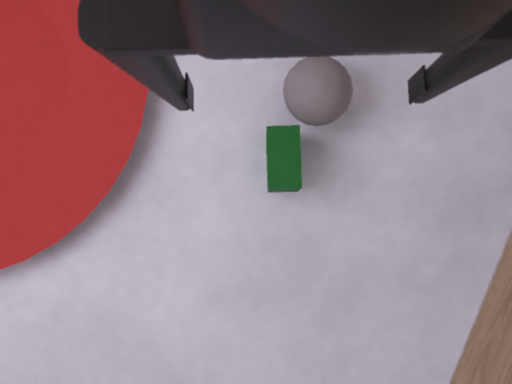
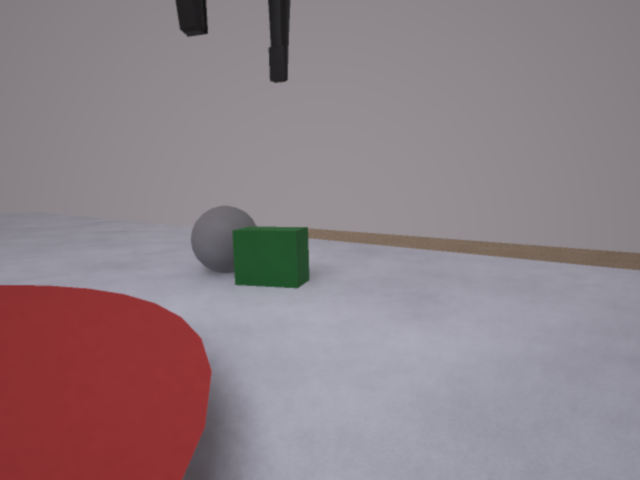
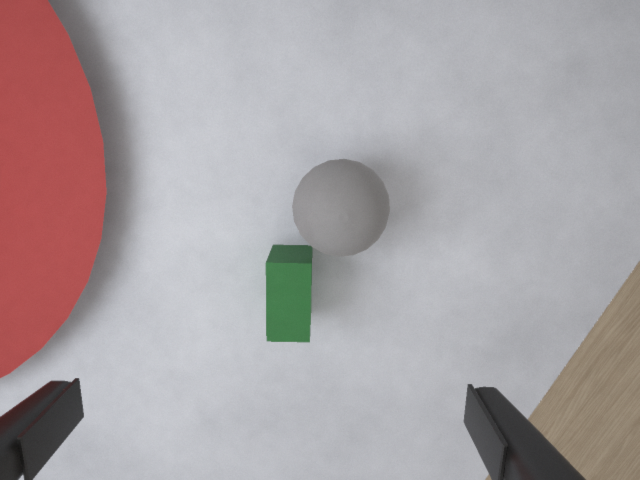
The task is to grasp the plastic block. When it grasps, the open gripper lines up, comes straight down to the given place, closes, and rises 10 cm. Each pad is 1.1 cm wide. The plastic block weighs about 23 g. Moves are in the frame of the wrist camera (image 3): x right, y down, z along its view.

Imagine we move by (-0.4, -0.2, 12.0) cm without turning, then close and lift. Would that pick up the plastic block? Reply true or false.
true

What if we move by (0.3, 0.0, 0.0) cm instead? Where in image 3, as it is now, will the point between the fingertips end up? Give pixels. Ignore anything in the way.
(286, 400)

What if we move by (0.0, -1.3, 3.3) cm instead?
(284, 322)

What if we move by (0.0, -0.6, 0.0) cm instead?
(274, 376)
